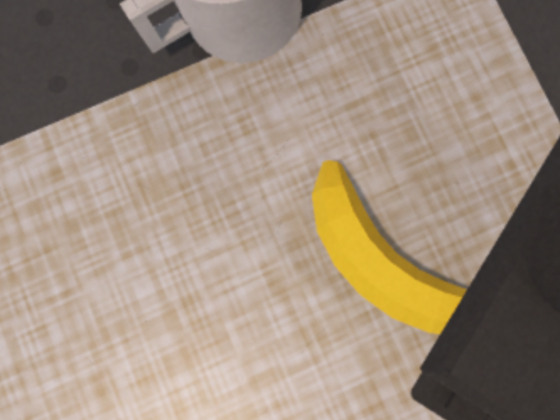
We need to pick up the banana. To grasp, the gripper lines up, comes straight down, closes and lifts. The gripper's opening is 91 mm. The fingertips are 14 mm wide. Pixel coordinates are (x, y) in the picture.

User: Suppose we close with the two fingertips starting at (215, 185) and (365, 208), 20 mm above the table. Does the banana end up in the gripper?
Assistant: No
